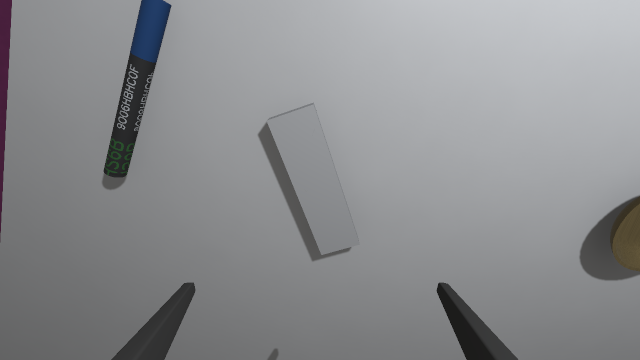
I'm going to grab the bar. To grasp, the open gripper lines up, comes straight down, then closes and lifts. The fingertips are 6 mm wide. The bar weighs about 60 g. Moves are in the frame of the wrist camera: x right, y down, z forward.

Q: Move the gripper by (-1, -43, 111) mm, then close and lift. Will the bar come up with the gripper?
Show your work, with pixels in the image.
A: Open fingertips: (255, 184) and (379, 185)
Their height above the table: 8 mm
Way in: clear.
The fingers overlap it by 5 mm from their tips.
Width at the pads: 42 mm
Once gripped, the pads press on it about 20° from head-on.
Weight: about 60 g
Center of mass: (317, 185), 2 mm horizontally from the middle of where it's gripped
The pads can hold that.
Answer: Yes.

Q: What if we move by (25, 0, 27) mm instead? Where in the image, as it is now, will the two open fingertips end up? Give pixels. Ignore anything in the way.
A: (264, 266) and (460, 267)

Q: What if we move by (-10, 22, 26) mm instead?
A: (200, 306) and (398, 307)

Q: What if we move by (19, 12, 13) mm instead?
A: (245, 300) and (462, 301)

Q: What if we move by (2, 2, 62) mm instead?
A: (241, 251) and (399, 252)
